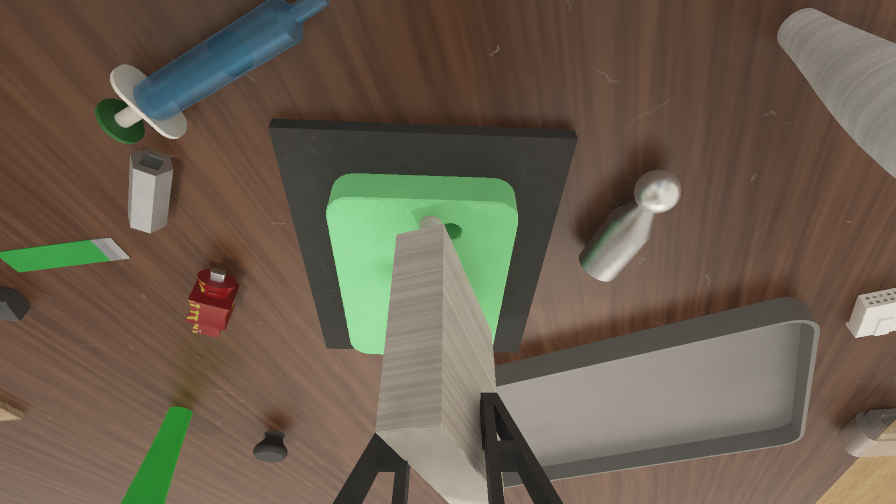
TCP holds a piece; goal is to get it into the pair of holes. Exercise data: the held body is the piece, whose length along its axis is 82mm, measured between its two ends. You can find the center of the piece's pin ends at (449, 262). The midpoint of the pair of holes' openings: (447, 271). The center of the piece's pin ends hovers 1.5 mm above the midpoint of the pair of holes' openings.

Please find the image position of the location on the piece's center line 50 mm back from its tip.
(450, 373)

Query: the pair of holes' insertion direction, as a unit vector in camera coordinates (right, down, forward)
[0.00, -0.72, 0.69]

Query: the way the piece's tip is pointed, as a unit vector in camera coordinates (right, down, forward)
[0.00, -0.72, 0.69]

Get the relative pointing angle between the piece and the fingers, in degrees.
17°

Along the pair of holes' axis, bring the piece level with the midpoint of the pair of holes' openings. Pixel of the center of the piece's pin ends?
(449, 259)

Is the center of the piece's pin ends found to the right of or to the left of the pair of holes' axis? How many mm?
Right, 0.8 mm

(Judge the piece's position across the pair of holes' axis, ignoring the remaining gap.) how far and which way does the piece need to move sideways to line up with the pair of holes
0.8 mm left

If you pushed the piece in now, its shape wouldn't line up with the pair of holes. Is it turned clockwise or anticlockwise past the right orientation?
It's turned anticlockwise past it.

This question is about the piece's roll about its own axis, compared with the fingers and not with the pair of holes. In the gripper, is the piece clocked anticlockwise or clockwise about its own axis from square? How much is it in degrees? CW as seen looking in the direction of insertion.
Anticlockwise, 18°

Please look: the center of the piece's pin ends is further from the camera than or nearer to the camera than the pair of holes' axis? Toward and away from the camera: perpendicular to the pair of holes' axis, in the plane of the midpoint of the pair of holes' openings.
Nearer

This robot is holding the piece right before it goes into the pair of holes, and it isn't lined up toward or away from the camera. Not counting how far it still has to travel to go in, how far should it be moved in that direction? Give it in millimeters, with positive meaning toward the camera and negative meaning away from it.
-7.5 mm

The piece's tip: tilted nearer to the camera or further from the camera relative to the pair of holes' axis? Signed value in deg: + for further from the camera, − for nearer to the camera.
0
